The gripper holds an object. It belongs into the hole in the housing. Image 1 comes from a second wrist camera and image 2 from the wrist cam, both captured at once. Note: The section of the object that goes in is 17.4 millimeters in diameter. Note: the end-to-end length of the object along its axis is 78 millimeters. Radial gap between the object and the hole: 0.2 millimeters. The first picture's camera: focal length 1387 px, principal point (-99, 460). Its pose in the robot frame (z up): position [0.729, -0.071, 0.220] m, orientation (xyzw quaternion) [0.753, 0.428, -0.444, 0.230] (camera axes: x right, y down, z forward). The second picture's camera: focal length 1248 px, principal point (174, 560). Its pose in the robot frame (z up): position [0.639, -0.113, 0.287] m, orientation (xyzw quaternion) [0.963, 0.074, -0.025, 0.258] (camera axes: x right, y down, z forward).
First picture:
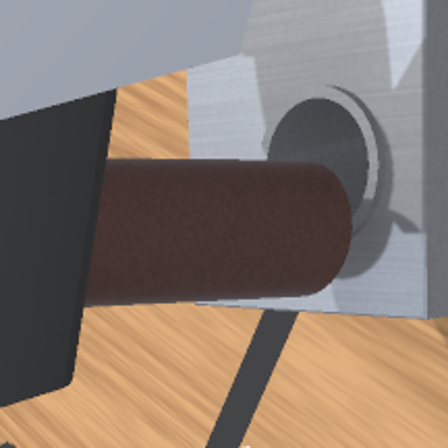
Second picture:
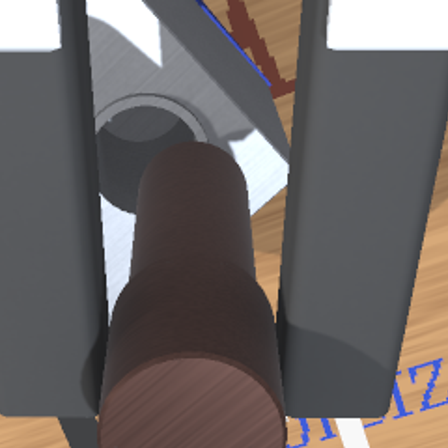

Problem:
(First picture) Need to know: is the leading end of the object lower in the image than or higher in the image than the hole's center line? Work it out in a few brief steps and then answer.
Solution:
Tip at (312, 228), hole at (315, 167)
Gap along the axis ≈ 3.8 mm
Pushed straight in, it lands at (334, 226)
Its miss has a component of 60.2 px down in the image
Scale that way ≈ 7.72 px/mm
Offset = 60.2 / 7.72 = 7.8 mm
Answer: Lower

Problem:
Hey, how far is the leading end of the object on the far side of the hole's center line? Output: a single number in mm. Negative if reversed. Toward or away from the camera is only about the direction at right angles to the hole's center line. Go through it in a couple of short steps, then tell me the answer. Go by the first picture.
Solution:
The first picture: tip at (312, 228), hole at (315, 167)
The second picture: tip at (193, 191), hole at (145, 162)
Let g be the gap along the axis, d the offset away from the first picture's camera, and s the offset downward in the first picture
s ≈ 7.8 mm
In the first picture it looks 0.7 mm out along the axis: 0.7 g + 0.72 d - 0.02 s = 0.7
In the second picture it looks 7.1 mm across the axis (right is positive): -0.75 d + 0.66 s = 7.1
Solving: g = 3.9 mm, d = -2.6 mm
Answer: -2.6

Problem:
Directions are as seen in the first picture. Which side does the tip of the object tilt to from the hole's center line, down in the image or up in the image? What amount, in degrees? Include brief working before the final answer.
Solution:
Tip at (312, 228)
30 mm back along its center line: (124, 232)
If it were straight, that would be at (128, 252)
The difference has a component of 19.9 px up in the image
At about 8.45 px/mm, that's 19.9 / 8.45 = 2.4 mm
Its tail end leans asin(2.4 / 30) = 5° that way, so its tip points down in the image
Answer: Down, 5°

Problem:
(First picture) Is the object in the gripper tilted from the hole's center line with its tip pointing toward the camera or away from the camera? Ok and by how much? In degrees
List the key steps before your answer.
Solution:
Tip at (312, 228)
30 mm back along its center line: (124, 232)
If it were straight, that would be at (128, 252)
The difference has a component of 2.9 px away from the camera
At about 5.3 px/mm, that's 2.9 / 5.3 = 0.5 mm
Its tail end leans asin(0.5 / 30) = 1° that way, so its tip points toward the camera
Answer: Toward, 1°

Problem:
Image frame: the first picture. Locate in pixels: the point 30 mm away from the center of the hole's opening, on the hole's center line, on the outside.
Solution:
(135, 185)

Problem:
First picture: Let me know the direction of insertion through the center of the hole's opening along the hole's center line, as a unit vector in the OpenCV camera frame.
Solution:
[0.87, -0.17, 0.47]

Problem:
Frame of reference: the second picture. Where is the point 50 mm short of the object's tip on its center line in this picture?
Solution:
(192, 329)

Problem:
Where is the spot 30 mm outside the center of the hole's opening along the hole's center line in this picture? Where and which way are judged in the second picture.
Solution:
(153, 240)

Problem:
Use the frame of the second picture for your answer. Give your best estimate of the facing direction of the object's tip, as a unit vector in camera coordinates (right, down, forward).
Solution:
[0.01, -0.59, 0.81]

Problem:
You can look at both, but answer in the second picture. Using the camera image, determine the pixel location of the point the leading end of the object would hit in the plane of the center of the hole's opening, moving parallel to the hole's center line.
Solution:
(191, 182)

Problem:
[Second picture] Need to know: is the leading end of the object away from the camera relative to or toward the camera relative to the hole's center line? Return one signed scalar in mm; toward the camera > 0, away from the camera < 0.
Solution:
-4.5

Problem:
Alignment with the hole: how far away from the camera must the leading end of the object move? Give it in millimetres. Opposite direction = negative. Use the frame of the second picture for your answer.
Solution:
-4.5
